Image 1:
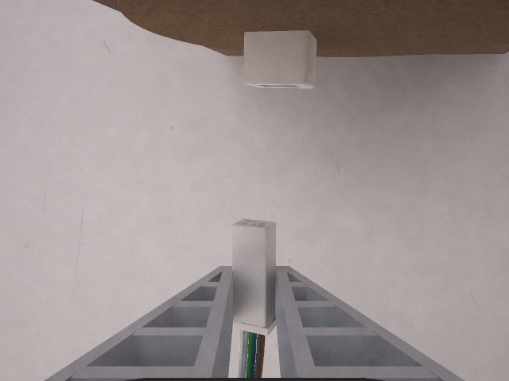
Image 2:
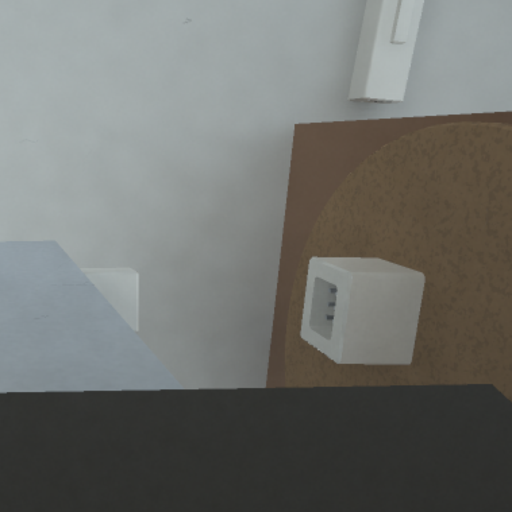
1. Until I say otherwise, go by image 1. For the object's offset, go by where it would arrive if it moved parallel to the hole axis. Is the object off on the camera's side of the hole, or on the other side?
the camera's side

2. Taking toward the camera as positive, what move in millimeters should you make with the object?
-6.8 mm

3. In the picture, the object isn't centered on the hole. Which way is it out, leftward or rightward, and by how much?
Leftward, 5.3 mm

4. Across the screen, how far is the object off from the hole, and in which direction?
5.3 mm to the left

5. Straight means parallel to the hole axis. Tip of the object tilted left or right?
Left
